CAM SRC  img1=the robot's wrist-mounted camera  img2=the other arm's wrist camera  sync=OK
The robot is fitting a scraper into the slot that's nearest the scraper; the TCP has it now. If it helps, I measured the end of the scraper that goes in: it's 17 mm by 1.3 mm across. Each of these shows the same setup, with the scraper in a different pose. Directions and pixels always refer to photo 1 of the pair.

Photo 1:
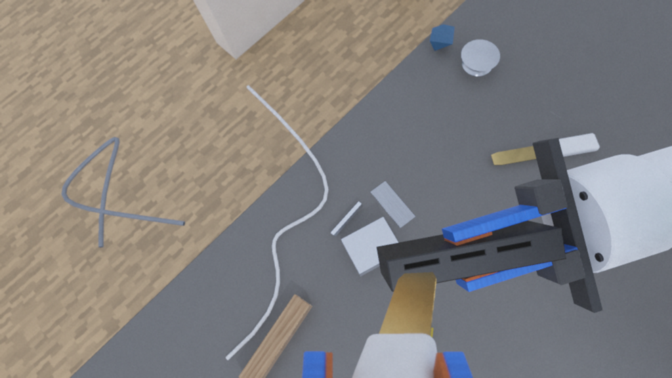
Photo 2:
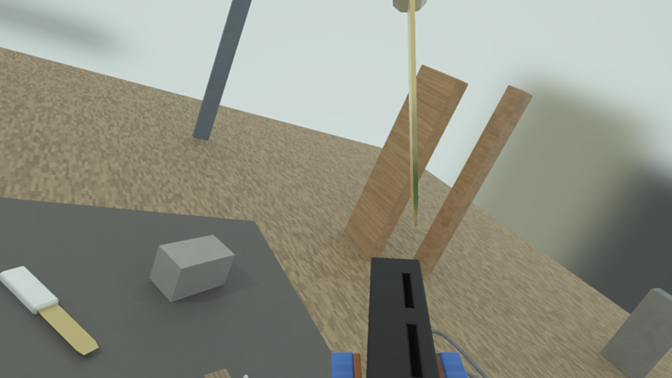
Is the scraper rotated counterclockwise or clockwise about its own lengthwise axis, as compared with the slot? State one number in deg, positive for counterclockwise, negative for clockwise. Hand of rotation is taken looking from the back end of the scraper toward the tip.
-2
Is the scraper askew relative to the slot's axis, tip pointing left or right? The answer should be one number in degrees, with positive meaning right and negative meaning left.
18
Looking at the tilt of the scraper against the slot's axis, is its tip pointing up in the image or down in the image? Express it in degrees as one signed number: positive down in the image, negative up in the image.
-7
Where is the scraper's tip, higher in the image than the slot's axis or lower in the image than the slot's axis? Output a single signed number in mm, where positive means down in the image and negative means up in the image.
0
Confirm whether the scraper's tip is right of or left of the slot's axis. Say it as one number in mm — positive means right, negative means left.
-6
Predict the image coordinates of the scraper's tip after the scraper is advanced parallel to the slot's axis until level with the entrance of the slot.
(409, 264)

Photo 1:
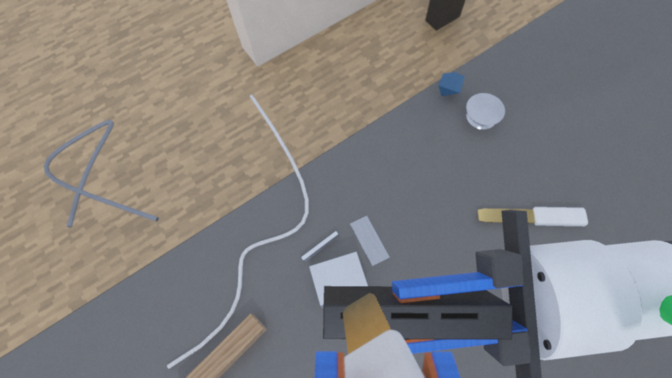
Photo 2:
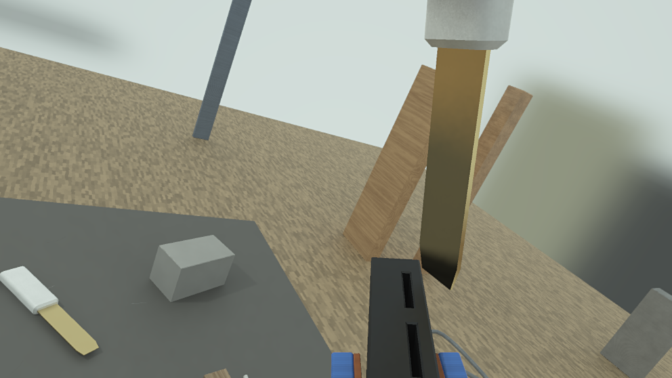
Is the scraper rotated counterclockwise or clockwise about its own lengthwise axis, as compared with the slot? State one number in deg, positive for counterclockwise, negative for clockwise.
32
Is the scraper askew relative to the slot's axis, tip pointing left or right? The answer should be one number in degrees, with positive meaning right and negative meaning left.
0
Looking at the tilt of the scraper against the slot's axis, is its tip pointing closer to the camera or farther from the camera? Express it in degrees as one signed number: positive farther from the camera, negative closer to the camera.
0
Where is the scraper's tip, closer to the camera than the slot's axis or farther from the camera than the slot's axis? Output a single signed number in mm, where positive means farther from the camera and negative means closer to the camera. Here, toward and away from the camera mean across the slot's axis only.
-8
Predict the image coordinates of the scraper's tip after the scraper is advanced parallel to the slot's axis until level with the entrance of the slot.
(357, 298)

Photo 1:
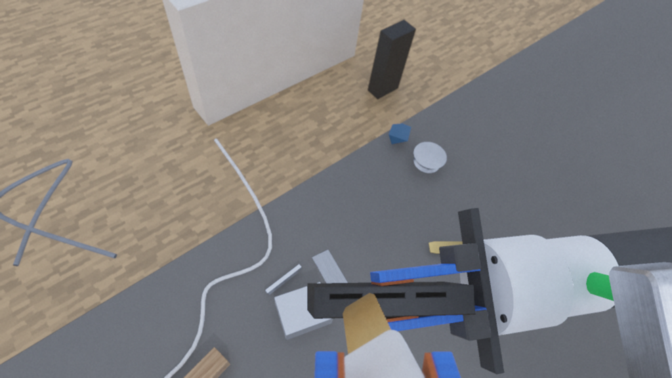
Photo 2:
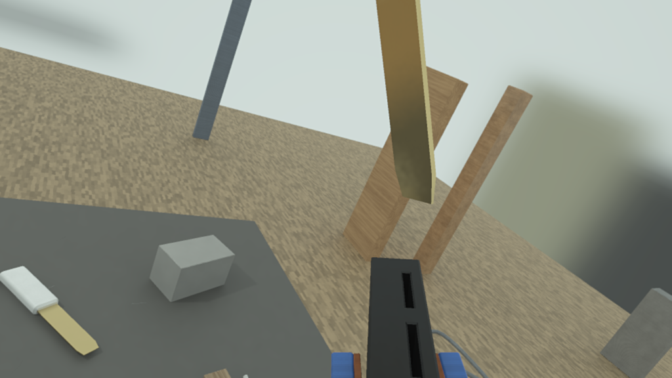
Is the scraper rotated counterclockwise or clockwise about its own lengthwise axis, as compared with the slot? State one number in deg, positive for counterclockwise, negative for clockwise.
32
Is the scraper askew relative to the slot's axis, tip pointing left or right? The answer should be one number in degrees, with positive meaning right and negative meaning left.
8
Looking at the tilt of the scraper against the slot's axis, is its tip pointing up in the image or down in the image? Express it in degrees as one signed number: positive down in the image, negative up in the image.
-9
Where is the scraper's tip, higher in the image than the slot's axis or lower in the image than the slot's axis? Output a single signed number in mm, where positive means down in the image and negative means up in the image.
0
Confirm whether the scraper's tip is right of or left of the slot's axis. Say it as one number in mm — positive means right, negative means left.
0
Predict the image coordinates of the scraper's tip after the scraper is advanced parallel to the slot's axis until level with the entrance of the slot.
(346, 295)
